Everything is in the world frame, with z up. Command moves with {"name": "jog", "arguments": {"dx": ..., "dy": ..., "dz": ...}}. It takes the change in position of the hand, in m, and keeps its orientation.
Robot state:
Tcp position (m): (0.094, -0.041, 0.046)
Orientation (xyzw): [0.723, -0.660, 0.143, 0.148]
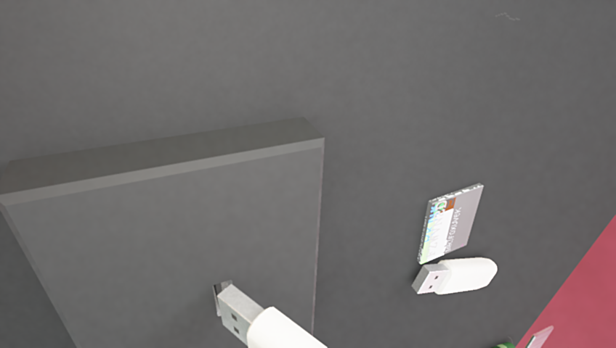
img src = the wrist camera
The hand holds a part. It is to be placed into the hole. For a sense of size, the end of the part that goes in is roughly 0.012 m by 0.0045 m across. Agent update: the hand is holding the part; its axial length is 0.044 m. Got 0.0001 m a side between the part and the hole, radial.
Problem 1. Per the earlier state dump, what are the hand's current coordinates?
(0.094, -0.041, 0.046)
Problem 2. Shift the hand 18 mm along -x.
{"name": "jog", "arguments": {"dx": -0.018, "dy": 0.000, "dz": 0.000}}
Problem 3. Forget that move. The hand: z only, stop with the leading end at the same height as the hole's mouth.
{"name": "jog", "arguments": {"dx": 0.000, "dy": 0.000, "dz": -0.003}}
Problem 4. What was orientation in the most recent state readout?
[0.723, -0.660, 0.143, 0.148]
